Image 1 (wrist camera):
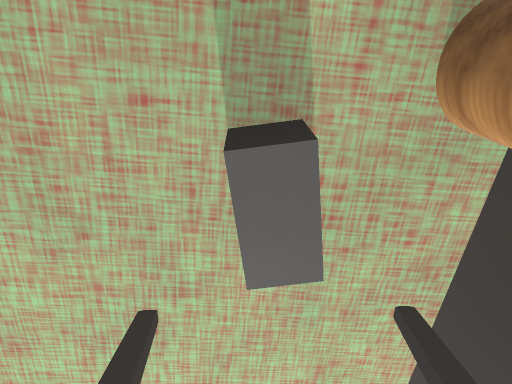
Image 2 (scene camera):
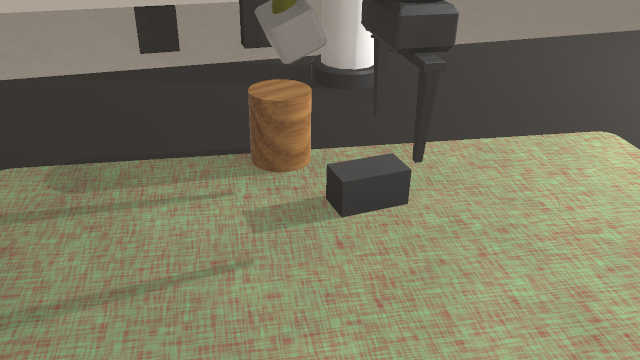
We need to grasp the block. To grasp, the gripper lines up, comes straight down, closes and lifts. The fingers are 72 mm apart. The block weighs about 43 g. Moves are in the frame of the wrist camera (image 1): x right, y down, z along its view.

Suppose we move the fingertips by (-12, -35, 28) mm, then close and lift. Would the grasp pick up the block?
Yes.

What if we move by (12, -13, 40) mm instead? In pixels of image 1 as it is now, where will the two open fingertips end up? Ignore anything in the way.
(214, 247) and (381, 245)

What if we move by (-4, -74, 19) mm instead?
(164, 87) and (361, 89)

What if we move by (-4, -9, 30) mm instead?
(170, 263) and (351, 261)

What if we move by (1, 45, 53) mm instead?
(194, 367) and (347, 364)

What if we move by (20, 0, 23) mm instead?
(230, 292) and (422, 289)
